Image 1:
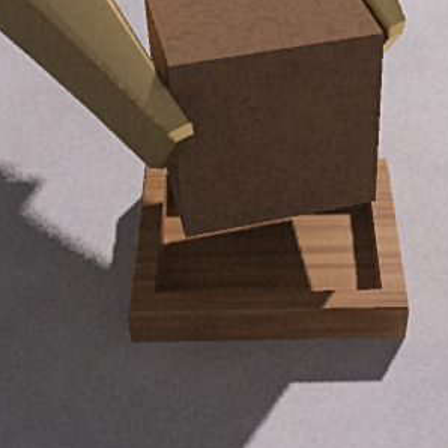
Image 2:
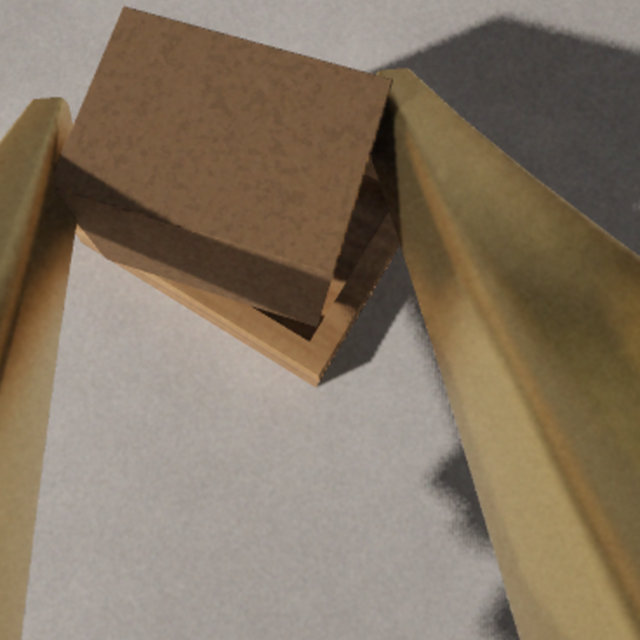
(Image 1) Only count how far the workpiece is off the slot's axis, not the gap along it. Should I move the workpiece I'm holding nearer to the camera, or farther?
I should move it nearer.
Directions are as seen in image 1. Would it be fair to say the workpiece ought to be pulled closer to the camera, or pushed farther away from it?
pulled
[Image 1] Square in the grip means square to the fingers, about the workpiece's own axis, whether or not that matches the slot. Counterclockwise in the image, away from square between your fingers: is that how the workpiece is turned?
No
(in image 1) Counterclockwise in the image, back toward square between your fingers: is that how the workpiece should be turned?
Yes
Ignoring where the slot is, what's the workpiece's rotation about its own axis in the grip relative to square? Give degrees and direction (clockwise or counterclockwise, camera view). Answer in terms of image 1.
23° clockwise
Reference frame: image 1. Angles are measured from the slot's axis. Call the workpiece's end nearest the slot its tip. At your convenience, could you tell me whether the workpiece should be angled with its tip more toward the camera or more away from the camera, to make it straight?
Away
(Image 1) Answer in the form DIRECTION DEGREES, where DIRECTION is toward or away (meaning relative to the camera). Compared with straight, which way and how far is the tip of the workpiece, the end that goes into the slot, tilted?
toward 4
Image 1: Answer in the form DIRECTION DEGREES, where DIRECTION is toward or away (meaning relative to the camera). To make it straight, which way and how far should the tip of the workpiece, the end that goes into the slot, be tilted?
away 4
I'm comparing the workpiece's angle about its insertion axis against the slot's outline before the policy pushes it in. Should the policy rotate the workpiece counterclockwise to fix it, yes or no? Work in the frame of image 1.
No.
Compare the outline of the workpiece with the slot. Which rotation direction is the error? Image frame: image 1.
Counterclockwise
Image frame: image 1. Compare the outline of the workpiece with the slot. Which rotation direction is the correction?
Clockwise
